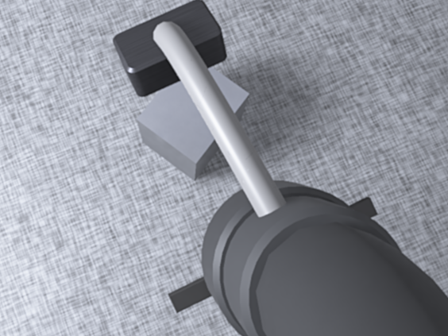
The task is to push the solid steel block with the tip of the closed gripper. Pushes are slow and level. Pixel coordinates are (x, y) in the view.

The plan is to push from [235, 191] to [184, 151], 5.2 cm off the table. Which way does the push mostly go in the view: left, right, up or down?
left

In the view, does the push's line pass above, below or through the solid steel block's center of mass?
Below it

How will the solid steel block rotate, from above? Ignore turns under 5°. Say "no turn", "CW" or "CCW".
CW
